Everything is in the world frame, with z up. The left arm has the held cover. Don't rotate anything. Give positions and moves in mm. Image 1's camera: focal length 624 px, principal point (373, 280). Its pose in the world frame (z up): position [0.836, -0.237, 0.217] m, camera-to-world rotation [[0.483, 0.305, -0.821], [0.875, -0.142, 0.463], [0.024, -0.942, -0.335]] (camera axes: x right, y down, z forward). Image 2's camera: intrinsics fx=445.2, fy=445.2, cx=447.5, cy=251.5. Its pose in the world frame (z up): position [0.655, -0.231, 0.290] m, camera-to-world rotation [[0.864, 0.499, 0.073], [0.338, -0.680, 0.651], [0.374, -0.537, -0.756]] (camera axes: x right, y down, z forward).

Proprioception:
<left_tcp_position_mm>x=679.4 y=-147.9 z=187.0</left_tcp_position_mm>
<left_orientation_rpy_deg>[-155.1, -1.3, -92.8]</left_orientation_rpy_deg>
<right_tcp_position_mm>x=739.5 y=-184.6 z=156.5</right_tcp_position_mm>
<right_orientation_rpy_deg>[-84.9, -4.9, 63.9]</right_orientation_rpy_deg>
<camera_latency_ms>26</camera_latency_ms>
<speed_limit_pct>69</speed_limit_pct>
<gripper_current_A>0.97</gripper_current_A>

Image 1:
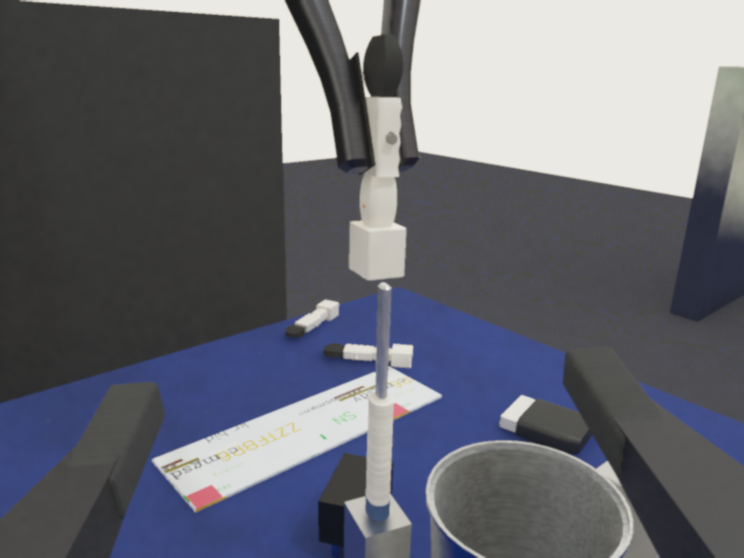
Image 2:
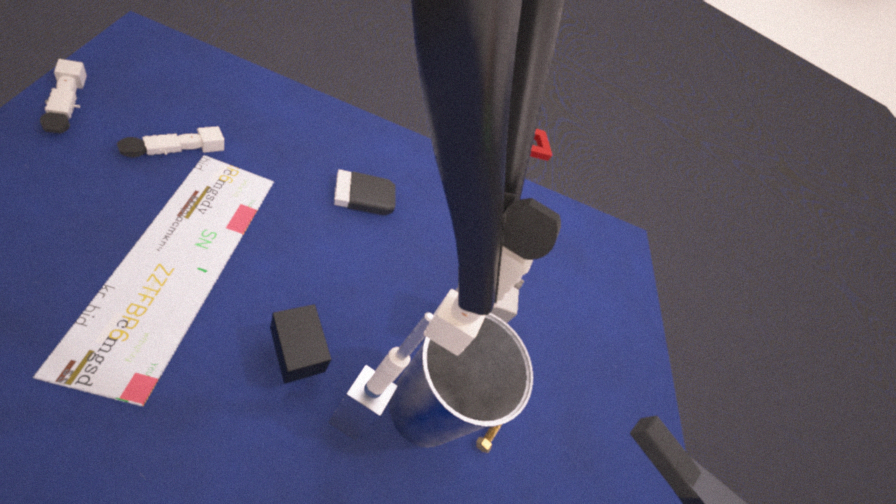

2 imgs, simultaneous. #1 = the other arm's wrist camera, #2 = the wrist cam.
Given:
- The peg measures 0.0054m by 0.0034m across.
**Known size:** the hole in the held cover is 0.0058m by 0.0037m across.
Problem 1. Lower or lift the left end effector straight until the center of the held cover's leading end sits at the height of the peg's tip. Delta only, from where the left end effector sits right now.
x=0.0 y=0.0 z=-7.0
